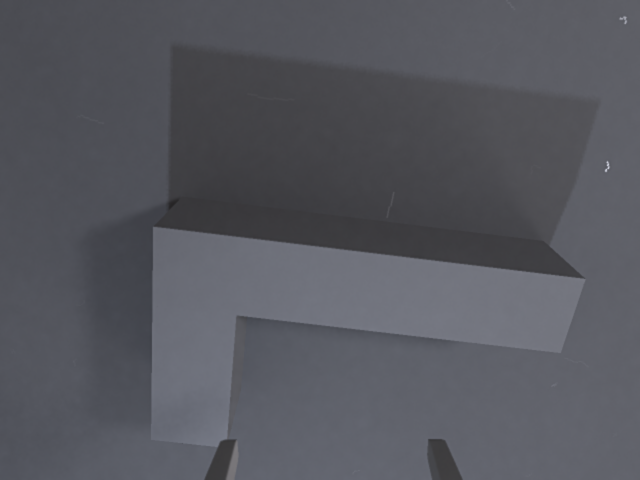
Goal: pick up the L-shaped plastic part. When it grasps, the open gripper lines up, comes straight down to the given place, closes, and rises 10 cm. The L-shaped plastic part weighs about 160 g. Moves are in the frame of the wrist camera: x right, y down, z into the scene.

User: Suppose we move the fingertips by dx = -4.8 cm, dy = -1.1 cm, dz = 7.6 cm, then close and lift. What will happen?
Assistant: It's held firmly, and lifts cleanly.

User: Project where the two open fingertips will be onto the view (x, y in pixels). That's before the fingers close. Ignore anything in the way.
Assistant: [143, 336] and [257, 336]

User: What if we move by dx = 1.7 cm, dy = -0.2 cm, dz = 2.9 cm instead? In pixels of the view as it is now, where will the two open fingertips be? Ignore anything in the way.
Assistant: [313, 397] and [465, 396]
